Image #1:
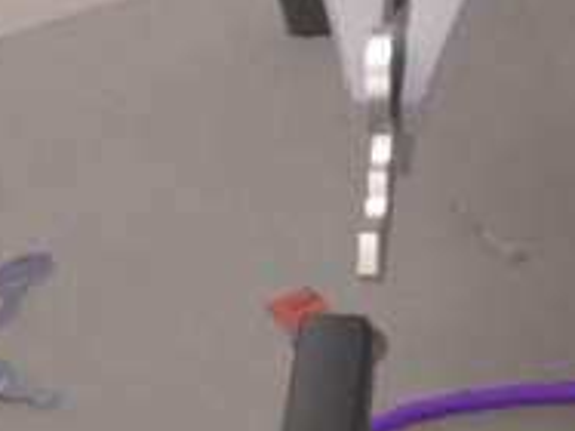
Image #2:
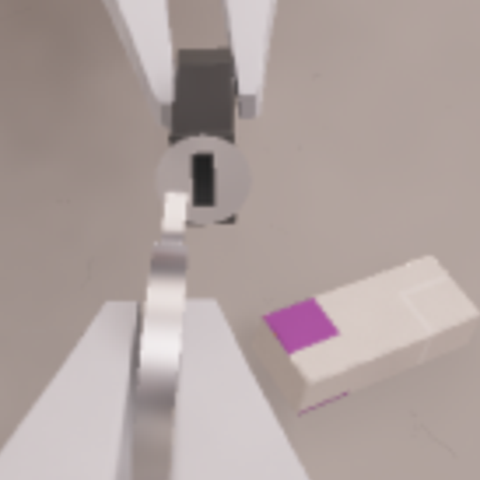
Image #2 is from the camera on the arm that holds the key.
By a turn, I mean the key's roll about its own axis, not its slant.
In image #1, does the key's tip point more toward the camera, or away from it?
Toward
